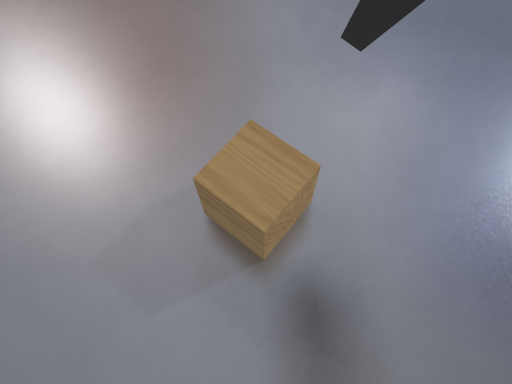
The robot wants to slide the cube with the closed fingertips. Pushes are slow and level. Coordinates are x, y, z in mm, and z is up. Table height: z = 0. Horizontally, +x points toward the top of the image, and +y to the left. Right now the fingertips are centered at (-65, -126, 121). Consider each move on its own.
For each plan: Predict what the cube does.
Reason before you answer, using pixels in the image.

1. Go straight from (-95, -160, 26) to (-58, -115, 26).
Center of mass: (257, 191)
Path: (398, 267) to (286, 188)
Looking along the push, its line passes 7 mm right of the center of mass.
Pushing on the right turns it counterclockwise.
Answer: It slides, and turns counterclockwise by about 10° (seen from above).

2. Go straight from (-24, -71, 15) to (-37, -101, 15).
Center of mass: (257, 191)
Path: (198, 139) to (256, 160)
Looking along the push, its line passes 18 mm left of the center of mass.
Pushing on the left turns it clockwise.
Answer: It slides, and turns clockwise by about 20° (seen from above).

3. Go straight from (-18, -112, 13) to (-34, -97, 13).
Center of mass: (257, 191)
Path: (278, 131) to (249, 157)
Looking along the push, its line passes 18 mm right of the center of mass.
Pushing on the right turns it counterclockwise.
Answer: It slides, and turns counterclockwise by about 10° (seen from above).

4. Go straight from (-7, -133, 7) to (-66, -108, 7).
Center of mass: (257, 191)
Path: (314, 120) to (271, 220)
Looking along the push, its line passes 10 mm left of the center of mass.
Pushing on the left turns it clockwise.
Answer: It slides, and turns clockwise by about 55° (seen from above).

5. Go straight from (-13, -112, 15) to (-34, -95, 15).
Center of mass: (257, 191)
Path: (277, 120) to (245, 154)
Looking along the push, its line passes 19 mm right of the center of mass.
Pushing on the right turns it counterclockwise.
Answer: It slides, and turns counterclockwise by about 15° (seen from above).
